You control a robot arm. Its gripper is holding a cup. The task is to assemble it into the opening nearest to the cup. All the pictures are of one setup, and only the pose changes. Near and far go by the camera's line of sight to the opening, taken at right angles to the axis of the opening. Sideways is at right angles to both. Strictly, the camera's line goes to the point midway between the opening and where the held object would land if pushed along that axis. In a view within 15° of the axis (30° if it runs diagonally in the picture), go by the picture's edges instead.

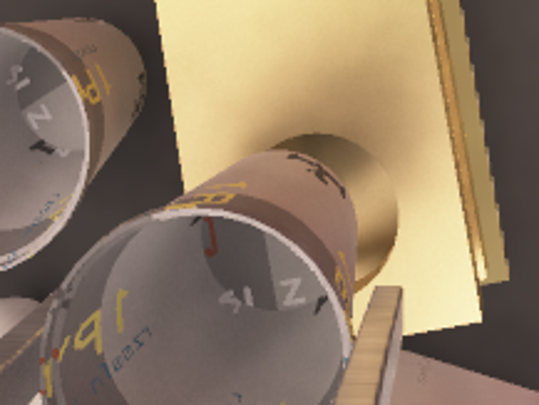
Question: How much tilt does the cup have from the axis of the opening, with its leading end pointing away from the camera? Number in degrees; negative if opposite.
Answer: -2

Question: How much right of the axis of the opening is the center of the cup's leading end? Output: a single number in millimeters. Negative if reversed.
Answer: -7

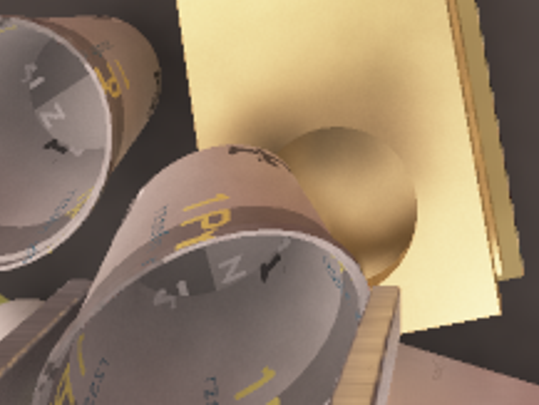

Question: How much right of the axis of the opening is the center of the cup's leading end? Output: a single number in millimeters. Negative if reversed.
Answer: -24

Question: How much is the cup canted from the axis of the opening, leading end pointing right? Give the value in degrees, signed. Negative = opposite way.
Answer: -29

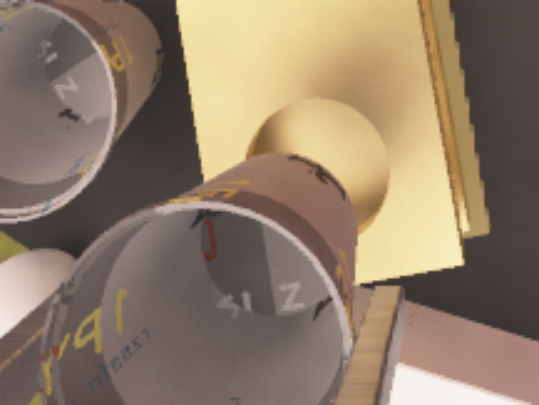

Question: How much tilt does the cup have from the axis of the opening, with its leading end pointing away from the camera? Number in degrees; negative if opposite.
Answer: 0

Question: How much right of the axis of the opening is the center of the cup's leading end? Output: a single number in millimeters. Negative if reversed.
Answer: 0

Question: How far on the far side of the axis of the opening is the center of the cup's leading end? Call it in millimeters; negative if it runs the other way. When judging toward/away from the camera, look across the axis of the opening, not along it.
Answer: 0

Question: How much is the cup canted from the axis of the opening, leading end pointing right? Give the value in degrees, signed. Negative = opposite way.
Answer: 0

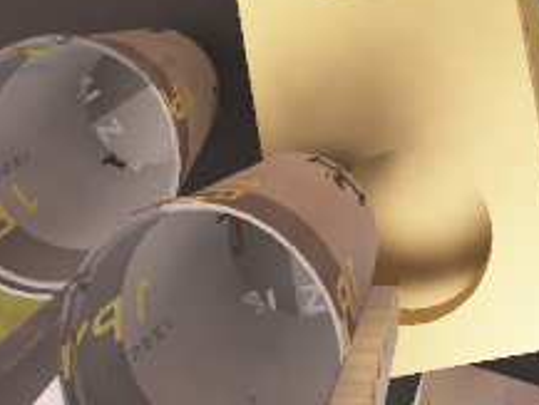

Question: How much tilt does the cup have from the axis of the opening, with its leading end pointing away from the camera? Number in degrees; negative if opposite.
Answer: -3

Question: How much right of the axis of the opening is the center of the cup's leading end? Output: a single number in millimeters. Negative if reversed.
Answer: -25

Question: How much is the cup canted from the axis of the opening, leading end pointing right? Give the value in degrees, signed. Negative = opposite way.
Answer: 7

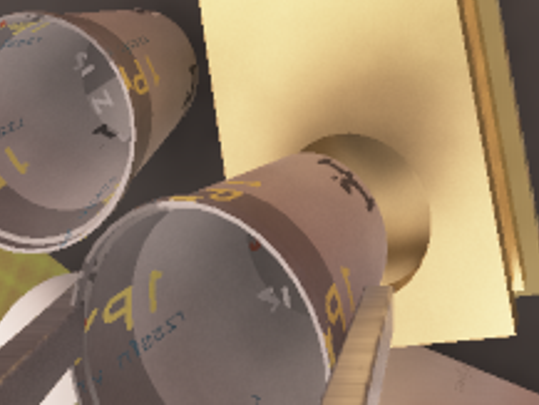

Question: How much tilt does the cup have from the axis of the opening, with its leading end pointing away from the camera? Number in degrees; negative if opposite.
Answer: -5

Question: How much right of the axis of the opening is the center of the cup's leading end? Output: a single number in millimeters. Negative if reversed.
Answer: -5

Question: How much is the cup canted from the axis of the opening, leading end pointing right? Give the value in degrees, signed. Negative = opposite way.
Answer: 6

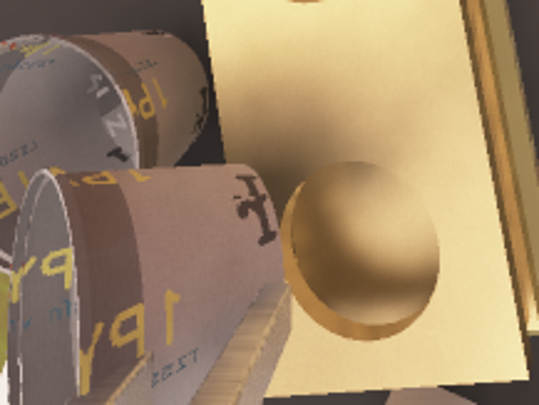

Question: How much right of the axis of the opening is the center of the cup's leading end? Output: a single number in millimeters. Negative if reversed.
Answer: -20

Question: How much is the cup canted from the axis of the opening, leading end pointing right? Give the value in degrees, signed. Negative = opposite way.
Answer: 27

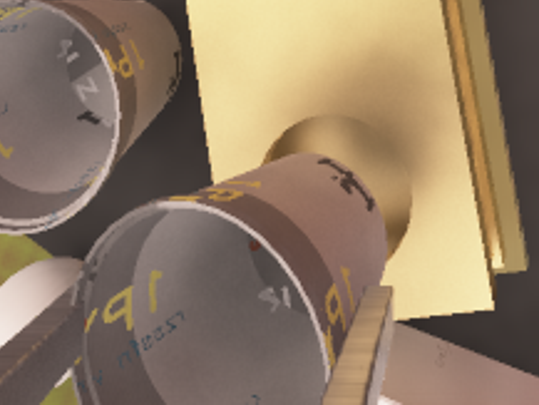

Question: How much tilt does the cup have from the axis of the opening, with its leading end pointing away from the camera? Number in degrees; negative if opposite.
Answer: -6

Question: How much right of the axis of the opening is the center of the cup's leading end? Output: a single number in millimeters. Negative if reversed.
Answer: 2

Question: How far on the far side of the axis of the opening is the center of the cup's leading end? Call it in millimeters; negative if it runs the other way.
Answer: 2

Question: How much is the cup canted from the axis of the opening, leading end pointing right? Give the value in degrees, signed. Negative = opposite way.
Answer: 7

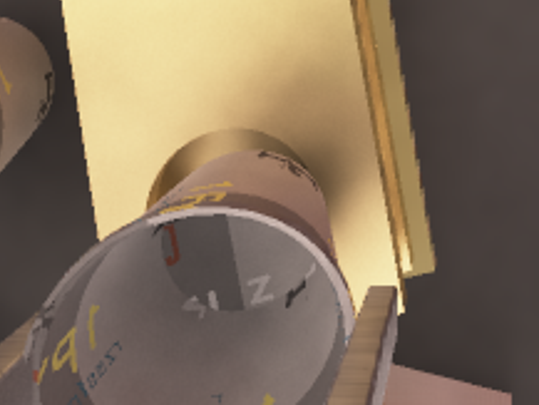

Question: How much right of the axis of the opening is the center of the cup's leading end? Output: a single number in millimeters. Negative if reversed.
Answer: 5

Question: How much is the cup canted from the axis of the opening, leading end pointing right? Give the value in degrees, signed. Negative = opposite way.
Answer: -7
